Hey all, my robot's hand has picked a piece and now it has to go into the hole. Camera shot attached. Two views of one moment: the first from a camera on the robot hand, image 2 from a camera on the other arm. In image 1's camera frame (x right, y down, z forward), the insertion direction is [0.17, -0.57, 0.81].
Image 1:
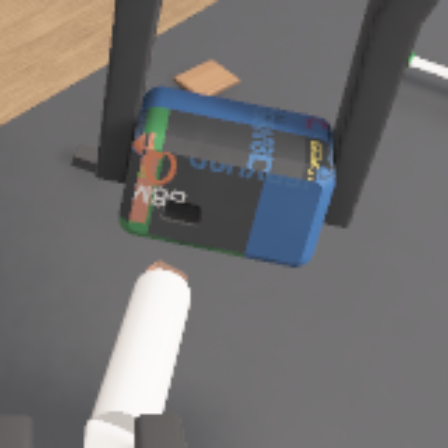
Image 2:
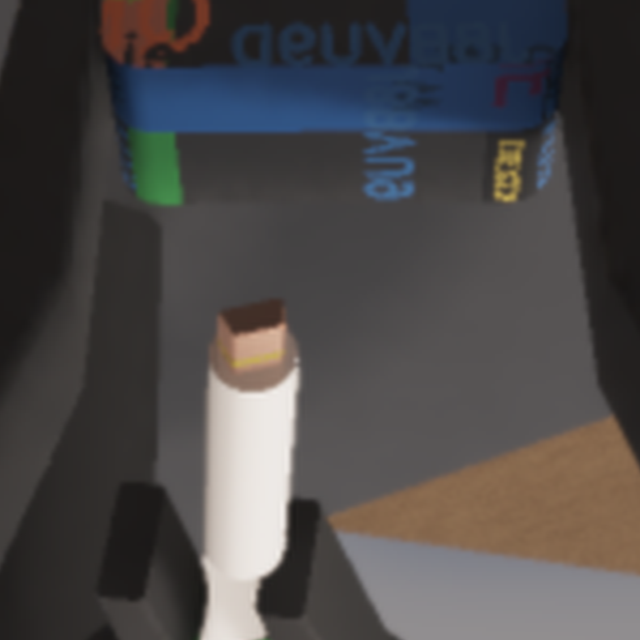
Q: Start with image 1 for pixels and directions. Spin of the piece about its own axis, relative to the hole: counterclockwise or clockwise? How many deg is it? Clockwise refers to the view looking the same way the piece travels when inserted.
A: clockwise, 16°

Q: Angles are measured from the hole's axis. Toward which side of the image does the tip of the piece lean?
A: Right

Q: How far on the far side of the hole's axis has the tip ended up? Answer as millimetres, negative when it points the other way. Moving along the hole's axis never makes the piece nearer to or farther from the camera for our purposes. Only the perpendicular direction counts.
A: -4

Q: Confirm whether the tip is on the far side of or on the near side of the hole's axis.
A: near side

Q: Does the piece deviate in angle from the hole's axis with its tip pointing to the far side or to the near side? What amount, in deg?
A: far side, 4°

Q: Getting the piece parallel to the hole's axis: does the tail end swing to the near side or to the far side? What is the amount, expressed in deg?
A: far side, 4°
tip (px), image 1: [167, 274]
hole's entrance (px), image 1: [182, 212]
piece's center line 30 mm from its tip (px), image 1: [127, 416]
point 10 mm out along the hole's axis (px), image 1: [176, 251]
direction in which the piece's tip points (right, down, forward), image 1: [0.22, -0.50, 0.84]
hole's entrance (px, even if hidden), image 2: [256, 84]
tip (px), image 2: [255, 317]
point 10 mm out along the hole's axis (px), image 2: [261, 168]
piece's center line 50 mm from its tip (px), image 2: [239, 628]
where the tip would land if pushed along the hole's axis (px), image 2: [242, 142]
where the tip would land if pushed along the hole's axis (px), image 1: [182, 182]
